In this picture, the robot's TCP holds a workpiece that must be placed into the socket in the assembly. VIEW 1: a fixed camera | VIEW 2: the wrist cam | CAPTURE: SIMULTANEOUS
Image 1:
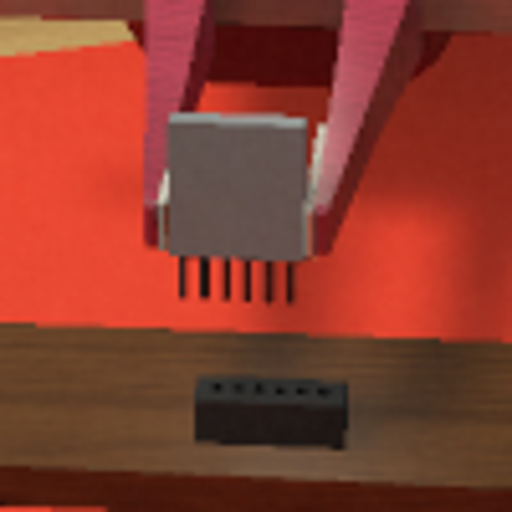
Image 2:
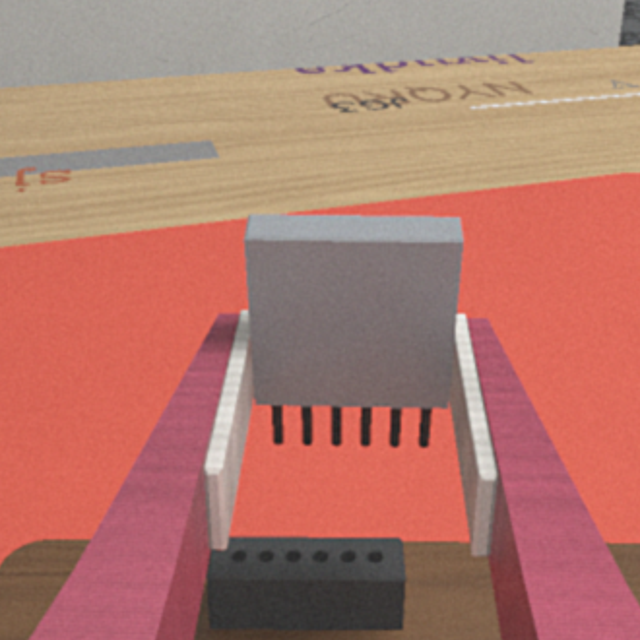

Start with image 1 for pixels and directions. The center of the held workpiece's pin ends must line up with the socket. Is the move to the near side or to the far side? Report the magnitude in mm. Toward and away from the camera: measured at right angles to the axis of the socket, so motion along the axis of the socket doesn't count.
0 mm
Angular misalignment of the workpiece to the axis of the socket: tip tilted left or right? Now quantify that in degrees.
1.3° left
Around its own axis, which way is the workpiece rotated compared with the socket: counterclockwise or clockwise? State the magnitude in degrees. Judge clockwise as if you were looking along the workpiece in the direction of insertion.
1.5° clockwise
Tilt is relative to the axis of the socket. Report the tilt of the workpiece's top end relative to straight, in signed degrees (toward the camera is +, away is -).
-9.7°
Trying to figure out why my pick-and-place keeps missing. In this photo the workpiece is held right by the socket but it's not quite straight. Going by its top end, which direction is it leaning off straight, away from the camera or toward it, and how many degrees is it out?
Away from the camera, 9.7°
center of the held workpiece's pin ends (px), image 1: (236, 300)
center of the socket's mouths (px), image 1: (270, 389)
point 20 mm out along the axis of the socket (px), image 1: (269, 287)
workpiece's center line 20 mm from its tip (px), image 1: (237, 185)
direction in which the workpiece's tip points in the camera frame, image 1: [0.03, 0.94, 0.34]
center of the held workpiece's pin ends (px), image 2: (351, 442)
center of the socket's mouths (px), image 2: (306, 555)
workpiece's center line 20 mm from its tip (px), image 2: (352, 313)
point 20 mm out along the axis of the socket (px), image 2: (305, 426)
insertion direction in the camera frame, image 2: [0.00, 0.91, 0.42]
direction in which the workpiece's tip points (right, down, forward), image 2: [0.00, 0.83, 0.56]
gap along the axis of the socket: 18 mm
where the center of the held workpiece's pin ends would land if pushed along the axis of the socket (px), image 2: (349, 554)
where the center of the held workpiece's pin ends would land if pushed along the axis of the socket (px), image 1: (237, 389)
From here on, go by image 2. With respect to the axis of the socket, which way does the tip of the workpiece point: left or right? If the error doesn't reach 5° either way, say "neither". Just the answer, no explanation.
neither
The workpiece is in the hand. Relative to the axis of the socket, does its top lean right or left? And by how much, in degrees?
0.5° left
